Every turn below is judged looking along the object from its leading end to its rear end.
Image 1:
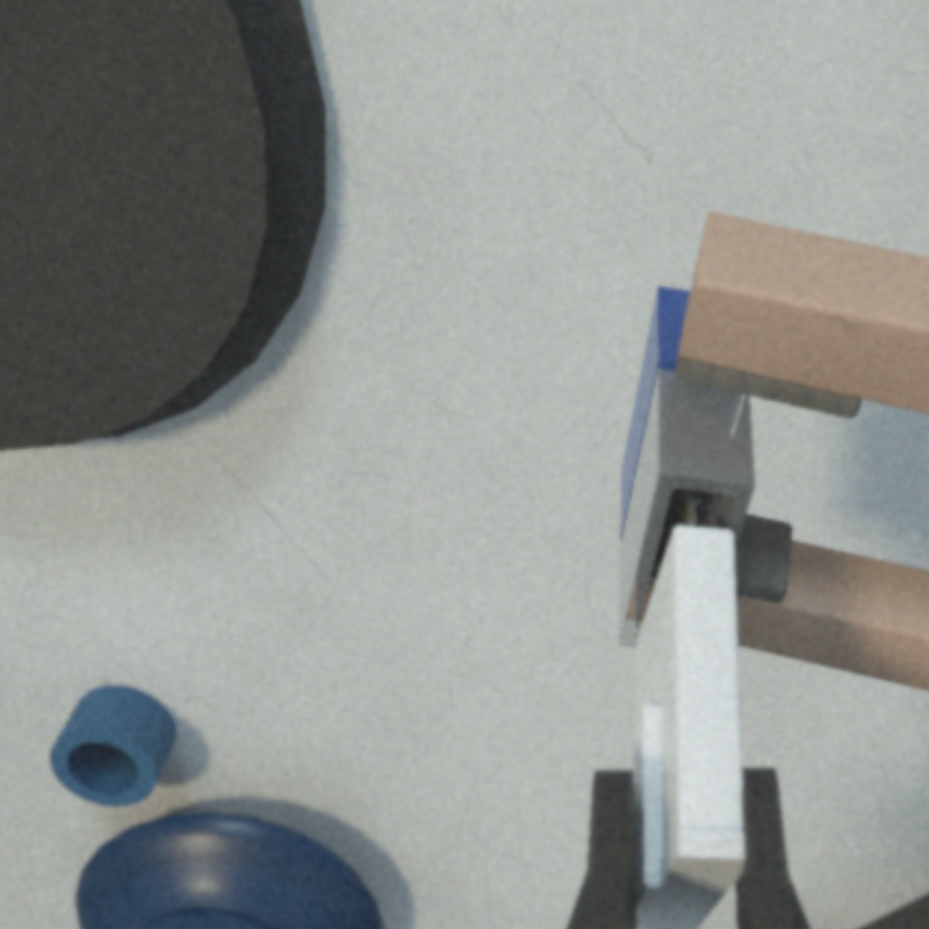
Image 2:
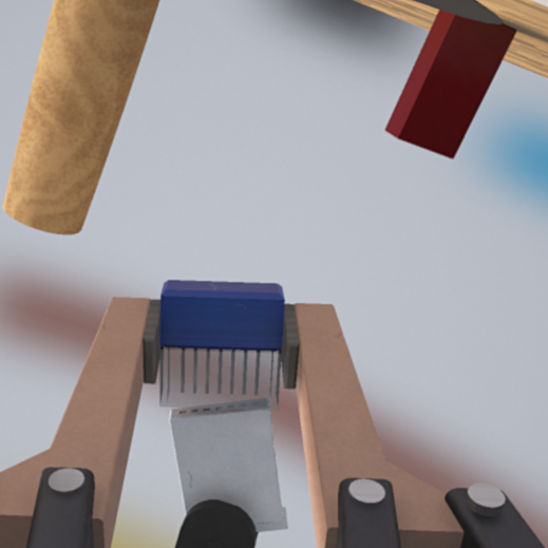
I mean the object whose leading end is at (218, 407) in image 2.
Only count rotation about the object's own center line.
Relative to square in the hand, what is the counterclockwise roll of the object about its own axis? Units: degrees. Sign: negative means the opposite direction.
11

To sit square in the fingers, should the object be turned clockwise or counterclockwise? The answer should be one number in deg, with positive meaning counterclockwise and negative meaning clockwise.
-11

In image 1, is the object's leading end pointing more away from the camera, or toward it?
Away
